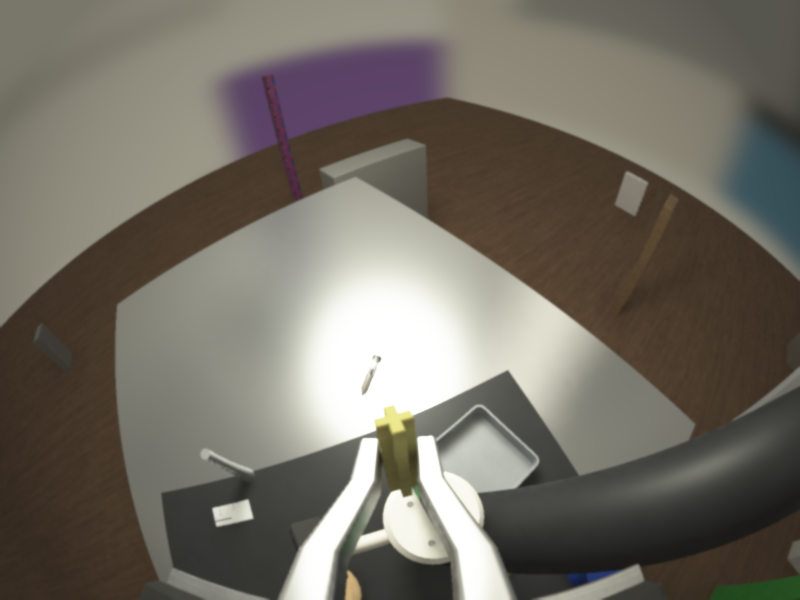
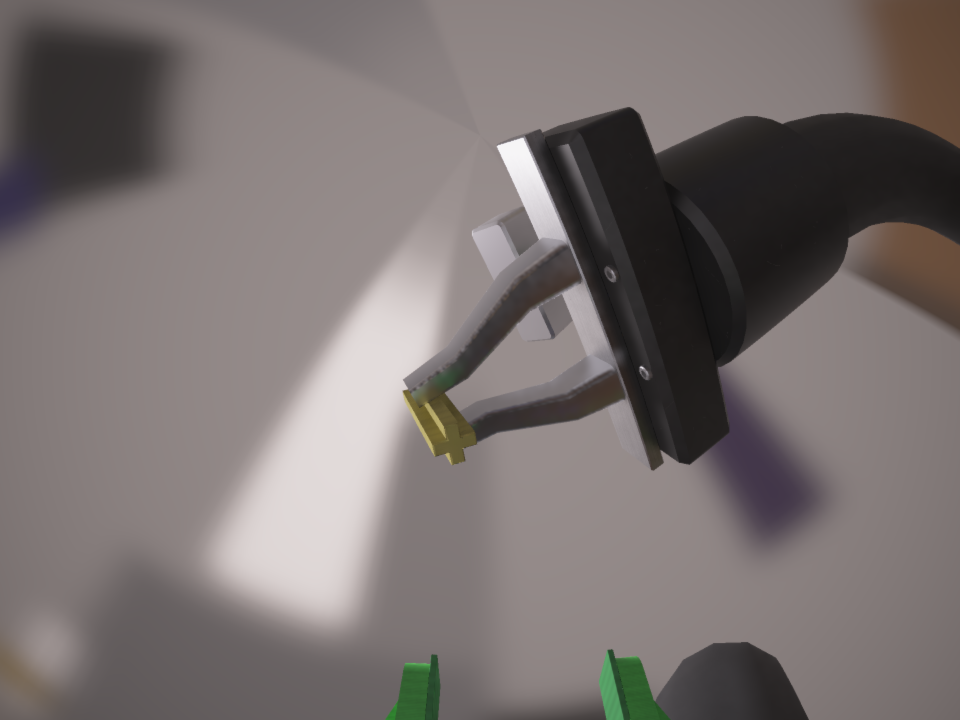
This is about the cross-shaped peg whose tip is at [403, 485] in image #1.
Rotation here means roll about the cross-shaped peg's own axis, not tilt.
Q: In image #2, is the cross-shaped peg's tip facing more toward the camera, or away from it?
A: toward
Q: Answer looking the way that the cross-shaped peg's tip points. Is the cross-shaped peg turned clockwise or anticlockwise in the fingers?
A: anticlockwise
